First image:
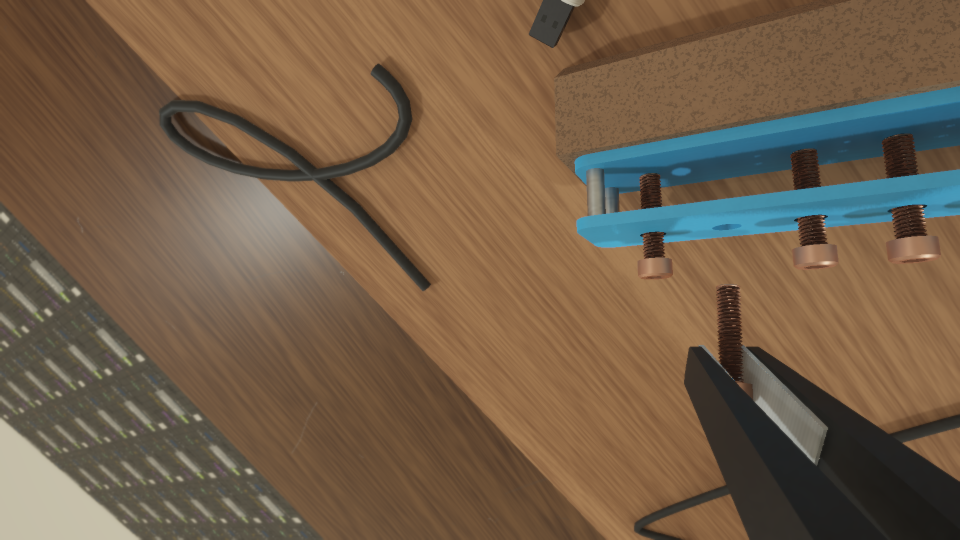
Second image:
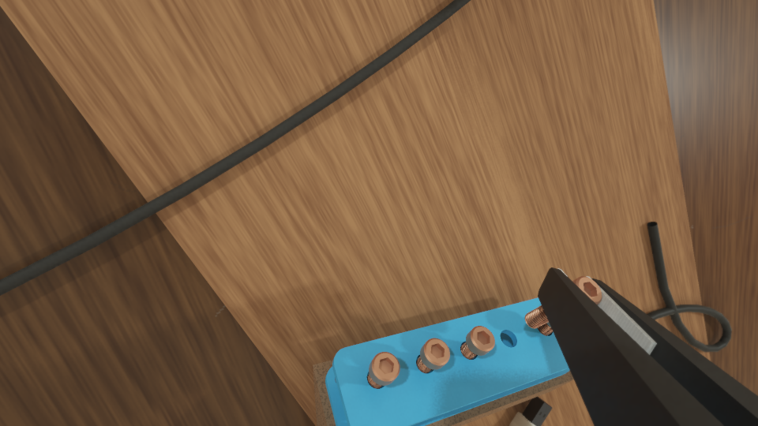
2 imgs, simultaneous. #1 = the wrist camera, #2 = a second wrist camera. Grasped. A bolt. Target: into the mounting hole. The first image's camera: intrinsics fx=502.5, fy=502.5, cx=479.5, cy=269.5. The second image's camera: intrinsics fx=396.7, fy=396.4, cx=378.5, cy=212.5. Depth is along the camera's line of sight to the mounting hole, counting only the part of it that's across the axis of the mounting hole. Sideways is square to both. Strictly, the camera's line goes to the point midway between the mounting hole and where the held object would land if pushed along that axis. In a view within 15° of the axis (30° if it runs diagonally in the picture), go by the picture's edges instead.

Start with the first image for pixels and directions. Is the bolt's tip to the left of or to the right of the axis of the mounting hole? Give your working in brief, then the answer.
Tip at [728, 286], mounting hole at [726, 227]
Gap along the axis ≈ 15.9 mm
Pushed straight in, it lands at [723, 227]
Its miss has a component of 3.5 px to the left
Scale that way ≈ 4.16 px/mm
Offset = 3.5 / 4.16 = 0.8 mm
=> left
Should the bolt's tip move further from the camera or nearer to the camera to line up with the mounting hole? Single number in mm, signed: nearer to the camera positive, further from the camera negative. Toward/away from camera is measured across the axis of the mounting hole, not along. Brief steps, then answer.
The first image: tip at [728, 286], mounting hole at [726, 227]
The second image: tip at [531, 320], mounting hole at [508, 338]
Let g be the gap along the axis, d the offset away from the first image's camera, and s the offset to the right in the first image
s ≈ -0.8 mm
In the first image it looks 15.6 mm out along the axis: 0.98 g + 0.22 d = 15.6
In the second image it looks 0.1 mm across the axis (down is positive): -0.96 d - 0.29 s = 0.1
Solving: g = 15.9 mm, d = 0.1 mm
=> 0.1
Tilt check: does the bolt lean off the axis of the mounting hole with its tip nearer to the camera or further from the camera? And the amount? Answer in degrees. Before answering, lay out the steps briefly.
If it were straight, the bolt would be seen about 83° from end-on
It's seen about 77° from end-on
Its tail end leans 83 - 77 = 6° nearer to the camera, so its tip points further from the camera
=> further, 6 degrees
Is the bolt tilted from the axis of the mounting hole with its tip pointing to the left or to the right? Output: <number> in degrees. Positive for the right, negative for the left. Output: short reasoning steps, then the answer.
Tip at [728, 286]
20 mm back along its center line: [730, 363]
If it were straight, that would be at [734, 363]
The difference has a component of 3.3 px to the left
At about 4.37 px/mm, that's 3.3 / 4.37 = 0.8 mm
Its tail end leans asin(0.8 / 20) = 2° that way, so its tip points to the right
=> 2
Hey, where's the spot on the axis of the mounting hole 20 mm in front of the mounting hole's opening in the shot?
[732, 301]
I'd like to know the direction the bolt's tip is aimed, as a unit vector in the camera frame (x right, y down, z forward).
[0.08, -0.97, 0.24]
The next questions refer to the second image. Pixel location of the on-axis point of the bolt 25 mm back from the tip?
[579, 295]
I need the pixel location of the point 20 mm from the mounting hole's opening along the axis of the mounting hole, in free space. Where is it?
[535, 316]
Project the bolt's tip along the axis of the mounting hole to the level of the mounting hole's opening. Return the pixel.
[510, 337]
